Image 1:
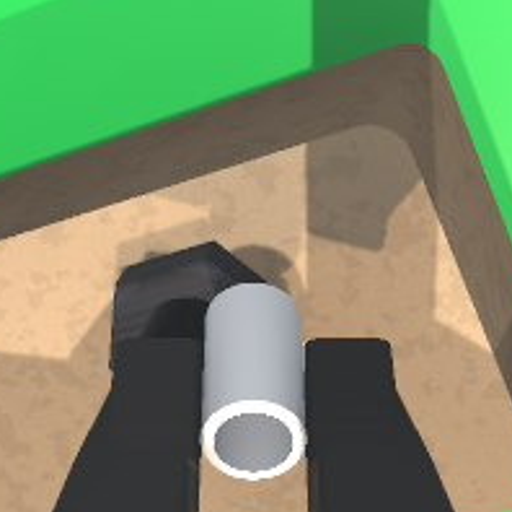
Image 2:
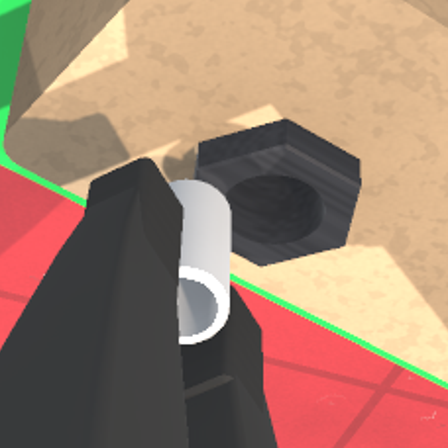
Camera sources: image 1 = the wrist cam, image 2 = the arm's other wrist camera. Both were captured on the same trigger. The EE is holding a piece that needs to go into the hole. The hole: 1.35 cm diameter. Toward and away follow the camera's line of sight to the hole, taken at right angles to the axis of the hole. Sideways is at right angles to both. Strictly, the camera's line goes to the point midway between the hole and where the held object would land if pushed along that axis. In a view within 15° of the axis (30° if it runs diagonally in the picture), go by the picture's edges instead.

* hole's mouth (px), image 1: (193, 347)
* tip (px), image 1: (253, 320)
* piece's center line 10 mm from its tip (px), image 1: (253, 379)
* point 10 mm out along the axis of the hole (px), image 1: (169, 391)
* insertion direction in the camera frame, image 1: [0.24, -0.39, 0.89]
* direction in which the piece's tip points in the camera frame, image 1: [0.00, -0.54, 0.84]
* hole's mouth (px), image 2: (272, 210)
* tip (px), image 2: (188, 216)
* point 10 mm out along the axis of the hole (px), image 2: (271, 269)
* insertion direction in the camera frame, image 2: [0.05, -0.69, 0.72]
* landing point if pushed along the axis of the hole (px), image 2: (190, 188)
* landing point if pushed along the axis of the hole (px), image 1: (263, 301)
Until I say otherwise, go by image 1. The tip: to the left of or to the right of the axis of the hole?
right
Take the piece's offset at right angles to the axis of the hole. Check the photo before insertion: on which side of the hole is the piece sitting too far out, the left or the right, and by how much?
The right, 5 mm
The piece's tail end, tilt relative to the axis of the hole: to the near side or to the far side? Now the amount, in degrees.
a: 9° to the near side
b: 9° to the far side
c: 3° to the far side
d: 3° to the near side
c
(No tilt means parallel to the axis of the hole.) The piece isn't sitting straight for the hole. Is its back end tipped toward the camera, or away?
Away
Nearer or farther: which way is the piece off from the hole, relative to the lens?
Nearer
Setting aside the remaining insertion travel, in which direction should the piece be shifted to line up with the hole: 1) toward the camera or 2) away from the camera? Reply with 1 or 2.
2
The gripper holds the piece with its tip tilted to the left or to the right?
The tip is tilted to the left.
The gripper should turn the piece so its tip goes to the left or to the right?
So the tip goes to the right.
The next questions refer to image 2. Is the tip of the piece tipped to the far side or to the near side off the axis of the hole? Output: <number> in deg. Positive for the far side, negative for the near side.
16
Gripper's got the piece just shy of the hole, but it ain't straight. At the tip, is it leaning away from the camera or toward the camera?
Away
